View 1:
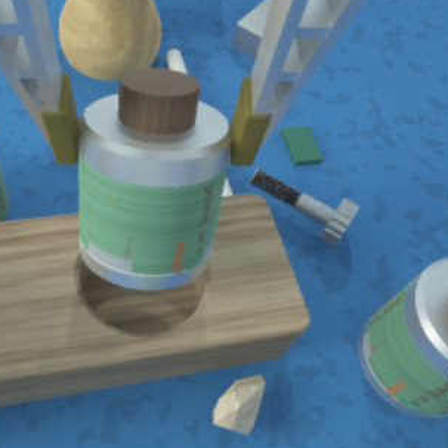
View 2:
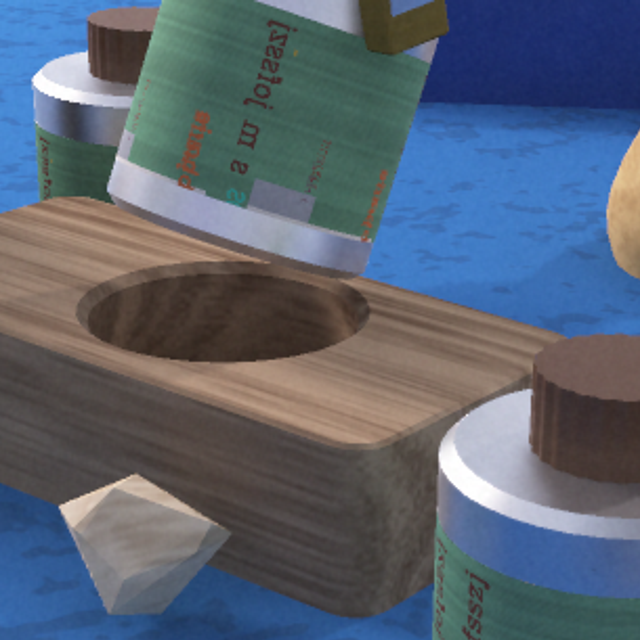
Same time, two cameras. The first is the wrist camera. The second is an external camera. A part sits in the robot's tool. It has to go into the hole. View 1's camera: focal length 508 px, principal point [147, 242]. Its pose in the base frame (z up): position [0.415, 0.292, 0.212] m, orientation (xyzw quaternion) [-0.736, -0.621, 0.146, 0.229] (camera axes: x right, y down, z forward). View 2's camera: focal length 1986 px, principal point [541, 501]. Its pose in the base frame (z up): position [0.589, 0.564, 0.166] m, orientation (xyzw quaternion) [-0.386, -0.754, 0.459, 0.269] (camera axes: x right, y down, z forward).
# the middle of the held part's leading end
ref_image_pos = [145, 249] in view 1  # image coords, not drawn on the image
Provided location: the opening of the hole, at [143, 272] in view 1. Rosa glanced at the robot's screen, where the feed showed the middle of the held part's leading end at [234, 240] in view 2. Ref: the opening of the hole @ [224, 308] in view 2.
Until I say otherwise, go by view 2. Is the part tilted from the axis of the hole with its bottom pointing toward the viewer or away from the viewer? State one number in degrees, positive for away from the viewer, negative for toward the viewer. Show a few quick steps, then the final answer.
If it were straight, the part would be seen about 72° from end-on
It's seen about 85° from end-on
Its back end leans 85 - 72 = 13° away from the viewer, so its bottom points toward the viewer
=> -13

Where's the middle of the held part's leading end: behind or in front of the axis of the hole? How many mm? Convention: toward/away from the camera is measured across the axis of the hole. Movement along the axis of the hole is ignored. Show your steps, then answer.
View 2: bottom at [234, 240], hole at [224, 308]
View 1: bottom at [145, 249], hole at [143, 272]
Let g be the gap along the axis, d the offset away from view 2's camera, and s the offset to the right in view 2
s ≈ 2.0 mm
In view 2 it looks 12.8 mm out along the axis: 0.94 g + 0.35 d = 12.8
In view 1 it looks -0.5 mm across the axis (right is positive): -0.86 d + 0.51 s = -0.5
Solving: g = 13.0 mm, d = 1.8 mm
=> 1.8 mm behind

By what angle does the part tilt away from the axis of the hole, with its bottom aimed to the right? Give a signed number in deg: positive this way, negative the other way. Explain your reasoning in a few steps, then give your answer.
Bottom at [234, 240]
30 mm back along its center line: [281, 86]
If it were straight, that would be at [232, 82]
The difference has a component of 50.1 px to the right
At about 5.51 px/mm, that's 50.1 / 5.51 = 9.1 mm
Its back end leans asin(9.1 / 30) = 18° that way, so its bottom points to the left
=> -18

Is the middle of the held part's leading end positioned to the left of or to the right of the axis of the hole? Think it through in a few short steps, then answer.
Bottom at [234, 240], hole at [224, 308]
Gap along the axis ≈ 13.0 mm
Pushed straight in, it lands at [235, 305]
Its miss has a component of 10.9 px to the right
Scale that way ≈ 5.32 px/mm
Offset = 10.9 / 5.32 = 2.0 mm
=> Right
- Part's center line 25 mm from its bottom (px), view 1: [150, 193]
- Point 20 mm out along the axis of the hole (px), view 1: [147, 246]
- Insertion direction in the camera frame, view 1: [-0.07, 0.52, 0.85]
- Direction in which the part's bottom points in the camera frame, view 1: [-0.07, 0.80, 0.60]
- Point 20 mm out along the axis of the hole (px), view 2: [222, 207]
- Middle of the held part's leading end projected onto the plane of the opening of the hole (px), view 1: [143, 266]
